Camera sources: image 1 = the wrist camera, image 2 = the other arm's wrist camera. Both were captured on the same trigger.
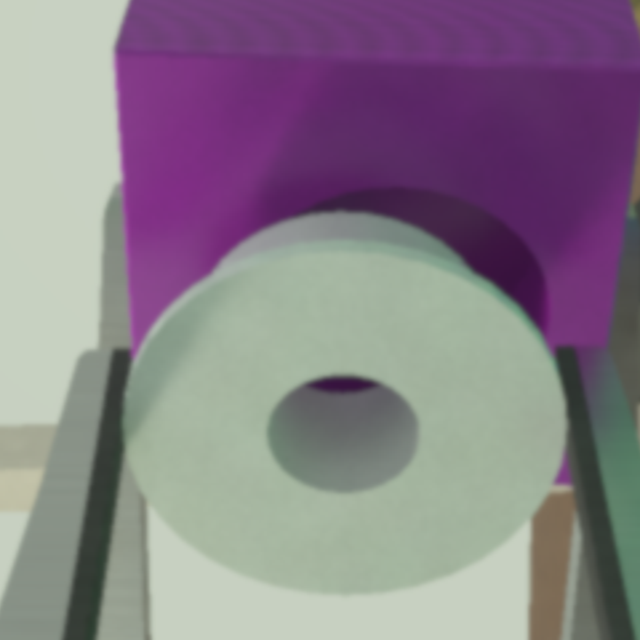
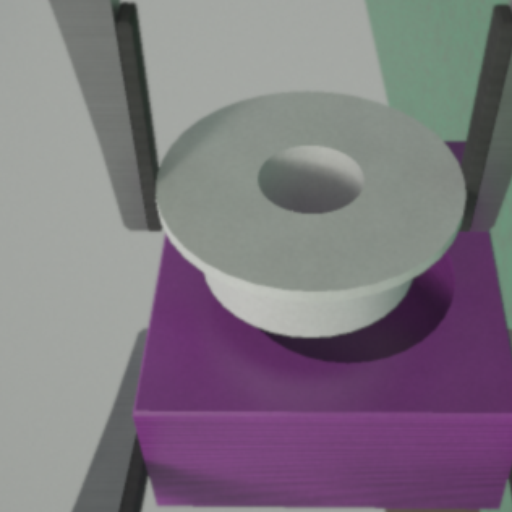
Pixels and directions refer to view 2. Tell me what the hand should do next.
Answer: Swing the held bushing's tail end 3° closer to the camera, pivoting on its leading end. Move the held bushing 6.1 mm right. Then push it straight in.
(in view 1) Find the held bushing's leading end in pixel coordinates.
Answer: [341, 338]
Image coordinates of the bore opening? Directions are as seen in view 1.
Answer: [394, 313]
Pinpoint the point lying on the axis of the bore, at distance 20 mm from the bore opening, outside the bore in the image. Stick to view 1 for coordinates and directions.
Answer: [395, 435]
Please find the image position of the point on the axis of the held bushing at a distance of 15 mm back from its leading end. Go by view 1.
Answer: [343, 426]
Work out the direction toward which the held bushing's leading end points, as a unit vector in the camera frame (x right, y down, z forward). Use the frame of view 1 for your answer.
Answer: [0.03, -0.46, 0.89]
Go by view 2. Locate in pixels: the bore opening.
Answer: [345, 273]
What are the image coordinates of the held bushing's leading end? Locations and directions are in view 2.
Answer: [308, 254]
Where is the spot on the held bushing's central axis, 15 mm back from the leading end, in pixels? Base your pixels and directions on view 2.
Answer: [310, 185]
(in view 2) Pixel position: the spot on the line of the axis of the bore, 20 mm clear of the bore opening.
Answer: [347, 186]
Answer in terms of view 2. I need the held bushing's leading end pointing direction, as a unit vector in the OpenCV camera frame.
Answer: [-0.01, 0.76, 0.65]
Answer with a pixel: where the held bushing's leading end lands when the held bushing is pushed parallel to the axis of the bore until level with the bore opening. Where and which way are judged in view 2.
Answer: [309, 273]
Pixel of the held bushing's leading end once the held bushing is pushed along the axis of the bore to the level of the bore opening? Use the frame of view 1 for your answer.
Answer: [342, 312]
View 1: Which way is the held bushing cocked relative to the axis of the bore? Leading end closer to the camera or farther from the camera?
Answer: Farther
